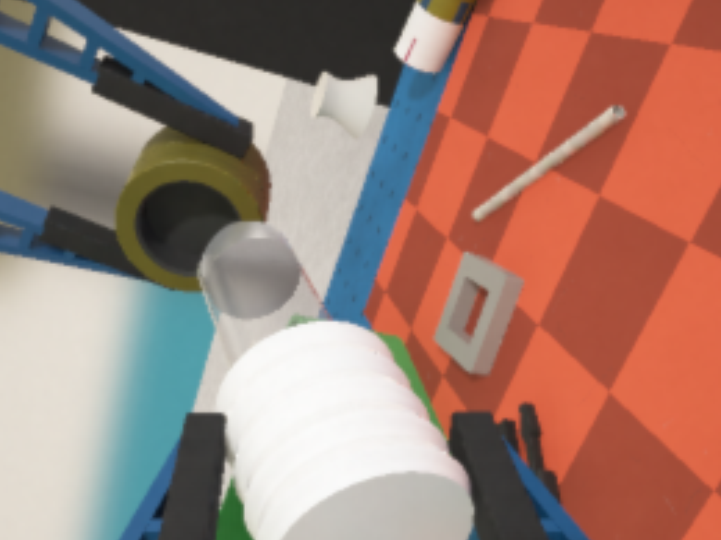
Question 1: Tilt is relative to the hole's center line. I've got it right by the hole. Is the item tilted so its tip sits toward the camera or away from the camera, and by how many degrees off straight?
Tip away from the camera, 5°
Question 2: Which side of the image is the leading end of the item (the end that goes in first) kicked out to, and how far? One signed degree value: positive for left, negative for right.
18°
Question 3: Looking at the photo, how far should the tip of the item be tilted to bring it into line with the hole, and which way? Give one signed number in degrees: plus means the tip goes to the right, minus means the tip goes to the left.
18°
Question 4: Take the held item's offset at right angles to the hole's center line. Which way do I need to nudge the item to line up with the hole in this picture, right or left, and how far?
Left, 12.6 mm
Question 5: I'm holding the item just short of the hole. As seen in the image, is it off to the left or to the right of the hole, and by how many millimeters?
To the right, 12.6 mm
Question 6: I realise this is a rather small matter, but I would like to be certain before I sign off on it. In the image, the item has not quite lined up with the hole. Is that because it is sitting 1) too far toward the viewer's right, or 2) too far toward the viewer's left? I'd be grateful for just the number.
1
